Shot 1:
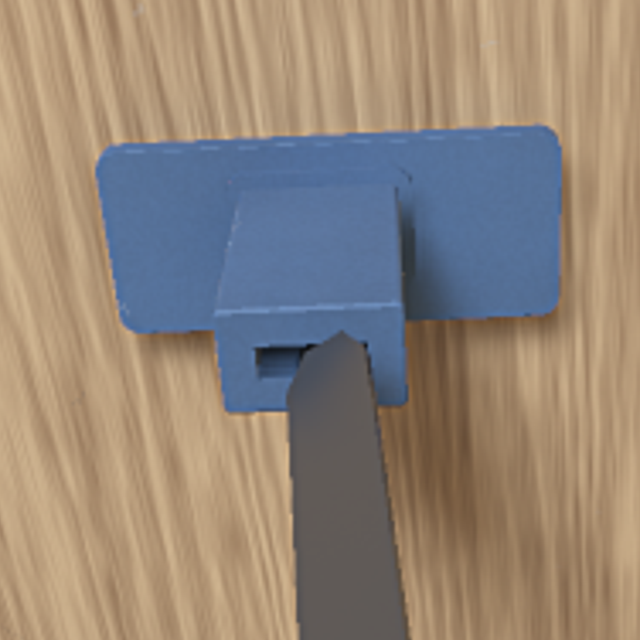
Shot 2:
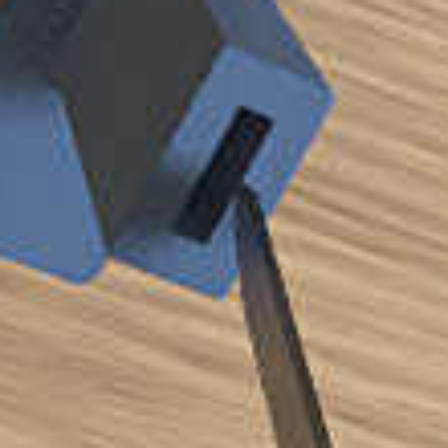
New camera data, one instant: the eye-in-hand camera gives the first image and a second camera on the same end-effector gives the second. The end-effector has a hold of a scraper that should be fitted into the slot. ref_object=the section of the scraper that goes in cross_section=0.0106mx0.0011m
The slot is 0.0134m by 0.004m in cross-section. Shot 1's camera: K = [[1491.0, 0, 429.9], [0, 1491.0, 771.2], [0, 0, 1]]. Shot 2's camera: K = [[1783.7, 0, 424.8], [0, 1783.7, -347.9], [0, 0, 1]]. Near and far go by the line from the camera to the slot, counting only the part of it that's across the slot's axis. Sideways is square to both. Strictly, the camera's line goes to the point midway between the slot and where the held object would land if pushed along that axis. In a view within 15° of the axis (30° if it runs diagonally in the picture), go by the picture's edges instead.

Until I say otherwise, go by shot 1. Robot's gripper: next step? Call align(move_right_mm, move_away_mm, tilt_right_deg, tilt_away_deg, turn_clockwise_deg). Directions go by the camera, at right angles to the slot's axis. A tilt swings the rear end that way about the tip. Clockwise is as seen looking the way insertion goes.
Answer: align(-1.4, 2.6, -4, -2, 29)
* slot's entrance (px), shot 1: (312, 360)
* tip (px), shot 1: (324, 343)
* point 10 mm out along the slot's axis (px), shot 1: (309, 395)
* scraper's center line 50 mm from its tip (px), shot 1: (347, 579)
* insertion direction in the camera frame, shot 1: [-0.03, -0.62, 0.78]
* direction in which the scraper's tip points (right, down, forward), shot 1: [-0.09, -0.65, 0.75]
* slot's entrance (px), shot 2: (222, 175)
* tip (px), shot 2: (237, 205)
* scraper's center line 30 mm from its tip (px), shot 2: (289, 397)
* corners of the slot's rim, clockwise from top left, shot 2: (239, 104), (276, 120), (206, 246), (168, 231)
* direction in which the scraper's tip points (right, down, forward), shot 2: [-0.23, -0.20, 0.95]
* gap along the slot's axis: 0.8 mm
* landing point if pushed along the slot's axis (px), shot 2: (235, 201)
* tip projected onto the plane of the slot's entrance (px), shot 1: (325, 340)
